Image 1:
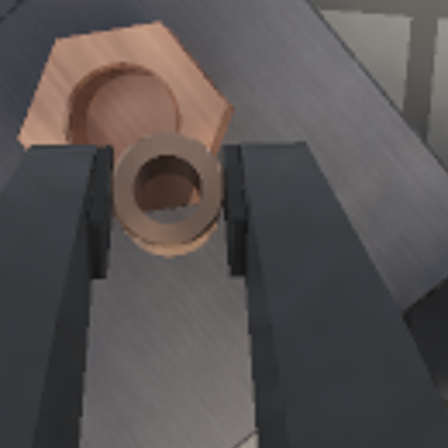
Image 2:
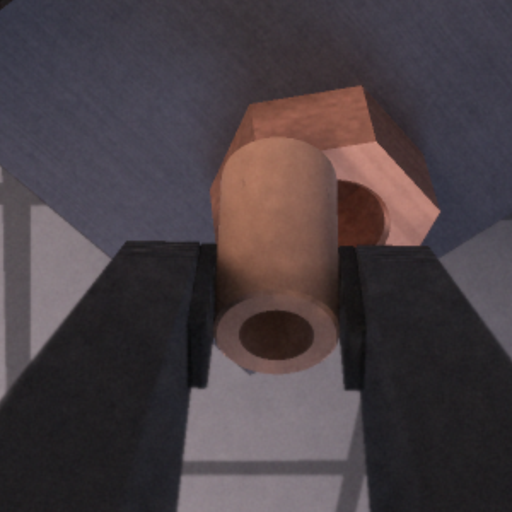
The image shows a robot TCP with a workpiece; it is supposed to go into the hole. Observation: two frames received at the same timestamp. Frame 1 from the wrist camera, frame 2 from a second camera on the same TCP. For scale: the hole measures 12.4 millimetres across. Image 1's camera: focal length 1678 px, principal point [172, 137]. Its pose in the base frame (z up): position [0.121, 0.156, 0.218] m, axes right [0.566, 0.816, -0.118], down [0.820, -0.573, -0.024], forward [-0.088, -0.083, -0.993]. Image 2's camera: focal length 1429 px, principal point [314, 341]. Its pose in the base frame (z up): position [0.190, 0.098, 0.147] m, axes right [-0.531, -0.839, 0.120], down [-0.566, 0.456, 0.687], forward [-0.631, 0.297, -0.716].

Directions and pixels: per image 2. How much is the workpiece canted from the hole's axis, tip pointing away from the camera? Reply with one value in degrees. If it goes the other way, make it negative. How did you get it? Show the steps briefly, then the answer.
If it were straight, the workpiece would be seen about 38° from end-on
It's seen about 42° from end-on
Its tail end leans 42 - 38 = 4° farther from the camera, so its tip points closer to the camera
Final answer: -4
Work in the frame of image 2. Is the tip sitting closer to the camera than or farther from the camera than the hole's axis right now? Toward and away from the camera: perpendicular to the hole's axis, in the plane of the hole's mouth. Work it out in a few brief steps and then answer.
Tip at [279, 181], hole at [328, 229]
Gap along the axis ≈ 3.4 mm
Pushed straight in, it lands at [275, 161]
Its miss has a component of 77.1 px closer to the camera
Scale that way ≈ 7.53 px/mm
Offset = 77.1 / 7.53 = 10.2 mm
Final answer: Closer
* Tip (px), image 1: [169, 204]
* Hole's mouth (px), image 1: [121, 121]
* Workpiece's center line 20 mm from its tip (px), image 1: [167, 189]
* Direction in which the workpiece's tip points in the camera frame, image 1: [0.01, 0.11, 0.99]
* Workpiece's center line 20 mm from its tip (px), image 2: [276, 329]
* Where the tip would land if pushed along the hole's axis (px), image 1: [172, 203]
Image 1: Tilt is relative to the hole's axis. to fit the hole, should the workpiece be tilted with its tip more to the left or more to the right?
right
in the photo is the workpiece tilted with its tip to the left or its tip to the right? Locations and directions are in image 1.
left
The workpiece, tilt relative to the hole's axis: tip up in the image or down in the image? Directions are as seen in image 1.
Down
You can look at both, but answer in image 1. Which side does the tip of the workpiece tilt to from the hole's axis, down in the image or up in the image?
Down
